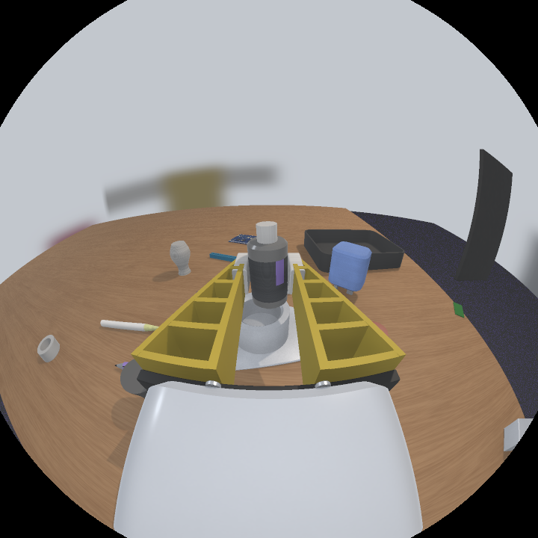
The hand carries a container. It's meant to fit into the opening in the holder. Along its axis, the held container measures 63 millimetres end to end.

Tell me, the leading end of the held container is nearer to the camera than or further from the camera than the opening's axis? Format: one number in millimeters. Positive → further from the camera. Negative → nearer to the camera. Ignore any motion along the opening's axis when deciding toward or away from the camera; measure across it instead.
-1.1
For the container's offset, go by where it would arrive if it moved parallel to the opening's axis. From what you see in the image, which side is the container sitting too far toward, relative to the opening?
The right
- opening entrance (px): [259, 309]
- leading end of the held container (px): [269, 299]
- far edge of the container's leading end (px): [269, 290]
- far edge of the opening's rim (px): [259, 296]
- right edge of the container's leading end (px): [284, 298]
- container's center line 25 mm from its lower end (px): [268, 272]
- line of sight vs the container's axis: 53°
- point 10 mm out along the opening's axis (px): [258, 300]
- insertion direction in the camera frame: [0.02, 0.88, 0.48]
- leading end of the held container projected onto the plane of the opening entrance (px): [270, 309]
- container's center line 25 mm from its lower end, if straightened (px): [269, 273]
